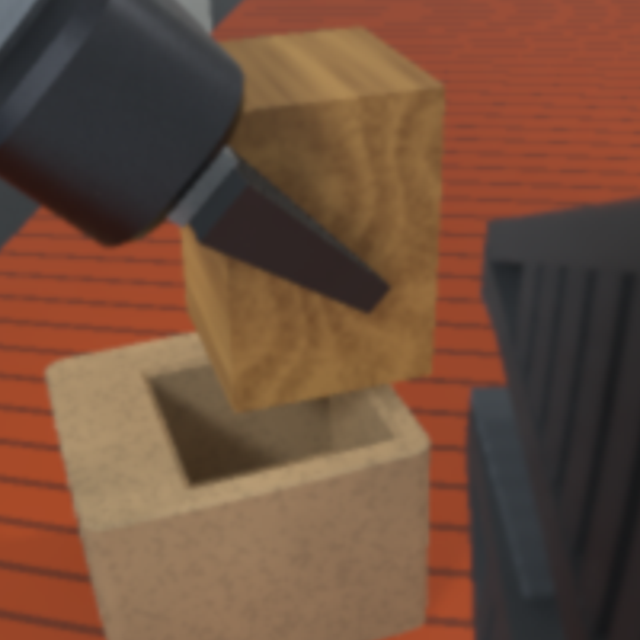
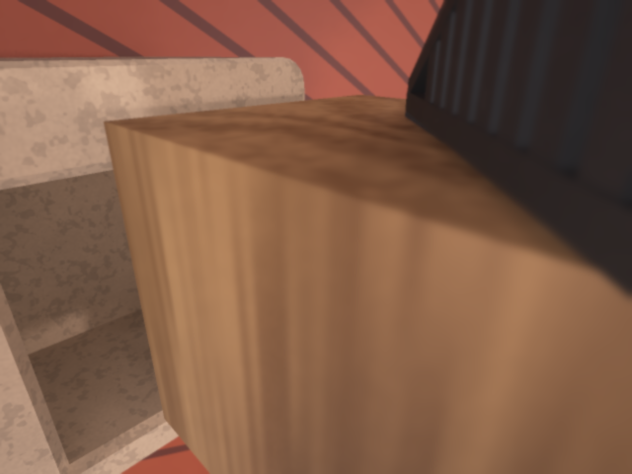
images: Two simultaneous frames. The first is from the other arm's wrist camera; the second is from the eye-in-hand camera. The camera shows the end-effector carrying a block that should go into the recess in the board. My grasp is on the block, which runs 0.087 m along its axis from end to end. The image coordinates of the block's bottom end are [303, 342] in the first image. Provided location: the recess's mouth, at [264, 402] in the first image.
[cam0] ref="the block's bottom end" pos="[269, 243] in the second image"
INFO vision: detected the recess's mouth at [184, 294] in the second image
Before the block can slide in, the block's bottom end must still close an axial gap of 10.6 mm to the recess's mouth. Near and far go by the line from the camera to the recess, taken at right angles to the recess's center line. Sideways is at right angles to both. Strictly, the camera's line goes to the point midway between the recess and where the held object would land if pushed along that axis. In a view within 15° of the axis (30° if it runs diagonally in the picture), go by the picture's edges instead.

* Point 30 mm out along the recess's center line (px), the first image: [257, 314]
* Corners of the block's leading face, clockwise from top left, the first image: [187, 311], [360, 282], [431, 374], [234, 414]
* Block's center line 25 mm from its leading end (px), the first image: [302, 269]
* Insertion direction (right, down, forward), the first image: [0.07, 0.90, 0.44]
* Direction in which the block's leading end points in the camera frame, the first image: [0.03, 0.90, 0.44]
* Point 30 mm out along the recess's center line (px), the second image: [267, 361]
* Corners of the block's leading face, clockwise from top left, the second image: [102, 121], [359, 94], [348, 301], [163, 418]
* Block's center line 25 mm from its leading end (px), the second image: [358, 286]
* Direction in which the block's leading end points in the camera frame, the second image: [-0.72, -0.30, 0.63]
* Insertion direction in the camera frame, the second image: [-0.69, -0.30, 0.66]
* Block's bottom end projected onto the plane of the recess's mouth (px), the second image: [241, 229]
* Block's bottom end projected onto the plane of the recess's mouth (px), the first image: [305, 371]

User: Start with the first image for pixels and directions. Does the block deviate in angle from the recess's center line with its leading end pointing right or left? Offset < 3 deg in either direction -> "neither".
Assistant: neither

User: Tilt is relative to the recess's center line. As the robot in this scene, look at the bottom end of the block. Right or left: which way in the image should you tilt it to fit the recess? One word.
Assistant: right

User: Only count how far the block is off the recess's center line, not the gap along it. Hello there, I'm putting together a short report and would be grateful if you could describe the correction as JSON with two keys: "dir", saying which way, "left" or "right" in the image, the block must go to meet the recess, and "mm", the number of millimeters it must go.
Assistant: {"dir": "left", "mm": 12.8}

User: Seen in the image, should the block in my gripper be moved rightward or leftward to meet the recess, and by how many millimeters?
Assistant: Leftward, 12.8 mm

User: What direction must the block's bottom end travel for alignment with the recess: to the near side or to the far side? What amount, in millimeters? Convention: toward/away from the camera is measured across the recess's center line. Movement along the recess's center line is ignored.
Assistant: Near side, 14.7 mm

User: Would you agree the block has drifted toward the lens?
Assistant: No

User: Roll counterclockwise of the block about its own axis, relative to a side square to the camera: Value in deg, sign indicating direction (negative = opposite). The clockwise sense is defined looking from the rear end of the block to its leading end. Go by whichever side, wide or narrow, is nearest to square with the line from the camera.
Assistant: 18
